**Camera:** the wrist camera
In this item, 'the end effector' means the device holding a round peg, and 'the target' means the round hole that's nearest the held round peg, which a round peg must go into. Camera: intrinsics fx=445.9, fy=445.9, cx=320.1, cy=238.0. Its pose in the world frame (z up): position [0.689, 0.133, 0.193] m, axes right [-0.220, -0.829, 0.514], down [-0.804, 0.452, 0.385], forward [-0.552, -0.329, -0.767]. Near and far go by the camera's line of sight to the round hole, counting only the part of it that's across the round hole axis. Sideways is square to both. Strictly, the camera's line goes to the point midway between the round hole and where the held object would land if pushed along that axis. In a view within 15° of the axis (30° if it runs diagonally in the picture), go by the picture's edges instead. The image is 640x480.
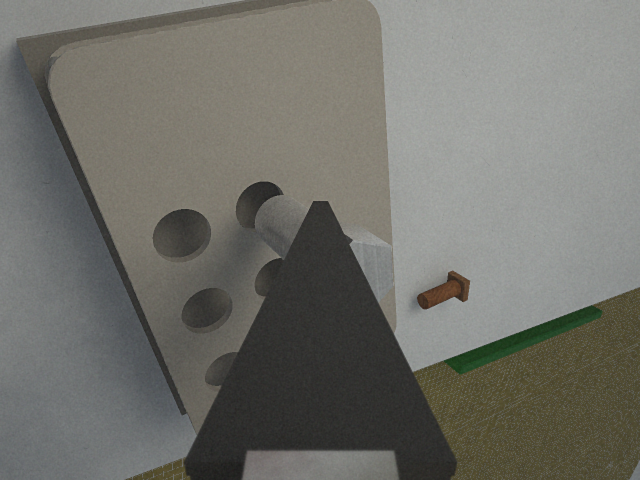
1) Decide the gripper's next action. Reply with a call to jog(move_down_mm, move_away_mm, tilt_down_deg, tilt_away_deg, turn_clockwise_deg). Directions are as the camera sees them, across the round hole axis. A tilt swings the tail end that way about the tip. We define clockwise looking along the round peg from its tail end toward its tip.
jog(0.5, -0.5, 0, 0, 0)
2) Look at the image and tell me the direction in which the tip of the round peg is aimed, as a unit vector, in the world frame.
[0.00, 0.00, -1.00]
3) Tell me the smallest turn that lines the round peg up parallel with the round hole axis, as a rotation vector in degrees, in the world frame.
[0, 0, 0]
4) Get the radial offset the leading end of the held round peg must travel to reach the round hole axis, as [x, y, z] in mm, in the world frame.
[0.2, 0.7, 0.0]
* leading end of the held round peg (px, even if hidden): (276, 218)
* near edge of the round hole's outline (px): (242, 192)
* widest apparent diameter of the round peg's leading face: 41 px
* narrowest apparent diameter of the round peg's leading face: 34 px
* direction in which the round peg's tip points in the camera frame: [-0.51, -0.38, 0.77]
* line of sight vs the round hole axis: 32 degrees
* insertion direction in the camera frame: [-0.51, -0.38, 0.77]
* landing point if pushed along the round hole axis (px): (262, 207)
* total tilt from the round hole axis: 0 degrees
